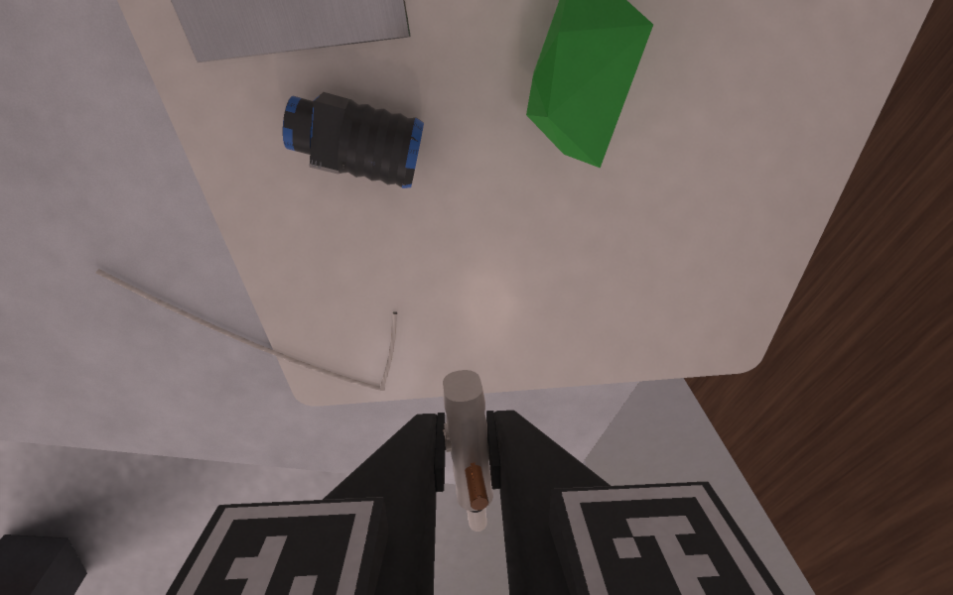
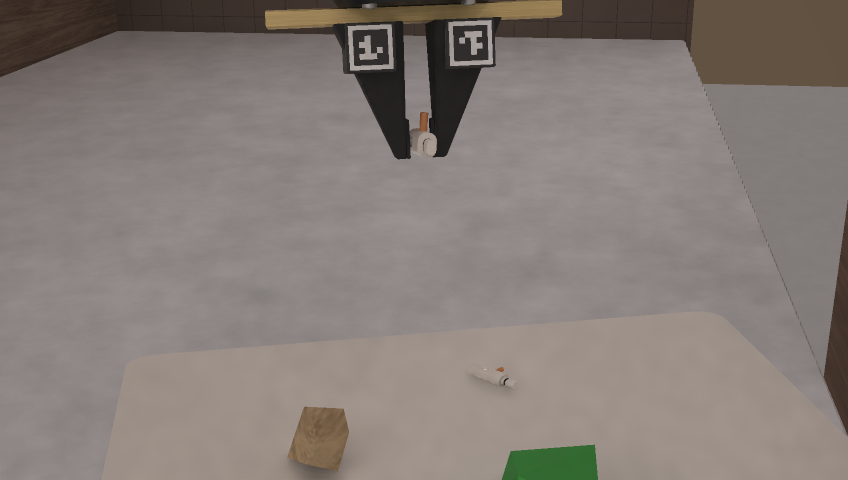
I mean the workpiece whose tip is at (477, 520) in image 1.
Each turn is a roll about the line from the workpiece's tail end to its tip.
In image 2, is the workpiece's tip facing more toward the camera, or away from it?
Toward

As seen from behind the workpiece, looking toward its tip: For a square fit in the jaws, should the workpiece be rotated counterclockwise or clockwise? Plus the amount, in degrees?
Clockwise, 6 deg

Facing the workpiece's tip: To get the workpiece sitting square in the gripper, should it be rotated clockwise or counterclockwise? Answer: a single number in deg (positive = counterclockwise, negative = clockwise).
6

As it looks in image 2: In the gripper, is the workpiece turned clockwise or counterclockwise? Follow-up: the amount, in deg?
Clockwise, 6 deg
